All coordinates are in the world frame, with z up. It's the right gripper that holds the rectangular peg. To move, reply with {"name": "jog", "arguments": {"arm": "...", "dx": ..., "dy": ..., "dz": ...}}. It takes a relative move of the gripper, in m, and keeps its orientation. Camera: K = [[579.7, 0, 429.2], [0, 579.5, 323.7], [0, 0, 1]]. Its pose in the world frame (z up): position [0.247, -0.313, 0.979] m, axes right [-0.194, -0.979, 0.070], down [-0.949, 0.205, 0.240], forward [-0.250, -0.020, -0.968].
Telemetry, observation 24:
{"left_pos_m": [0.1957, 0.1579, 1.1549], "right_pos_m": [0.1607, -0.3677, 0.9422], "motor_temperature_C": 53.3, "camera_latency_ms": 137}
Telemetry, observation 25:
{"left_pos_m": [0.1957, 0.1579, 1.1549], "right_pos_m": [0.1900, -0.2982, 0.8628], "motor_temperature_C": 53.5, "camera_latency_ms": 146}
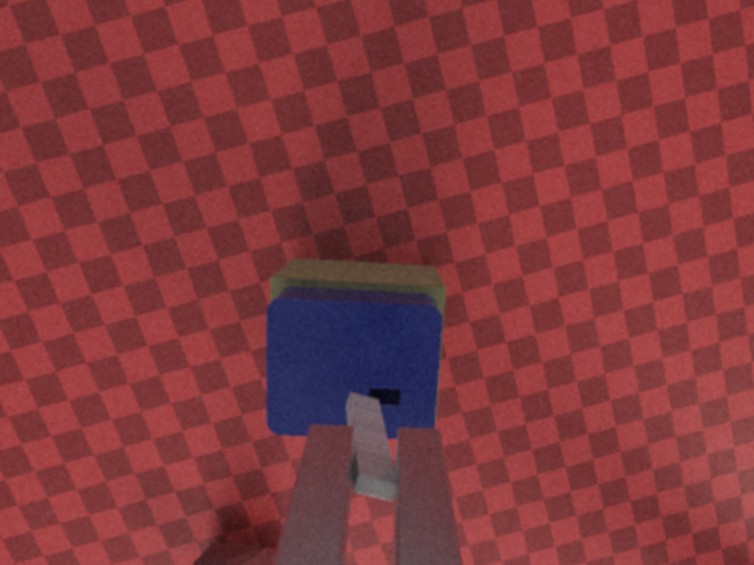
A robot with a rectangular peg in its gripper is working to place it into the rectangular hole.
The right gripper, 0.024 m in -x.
{"name": "jog", "arguments": {"arm": "right", "dx": -0.0240, "dy": 0.0000, "dz": 0.0000}}
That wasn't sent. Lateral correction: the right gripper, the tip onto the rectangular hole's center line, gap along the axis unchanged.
{"name": "jog", "arguments": {"arm": "right", "dx": -0.0048, "dy": -0.0051, "dz": 0.0000}}
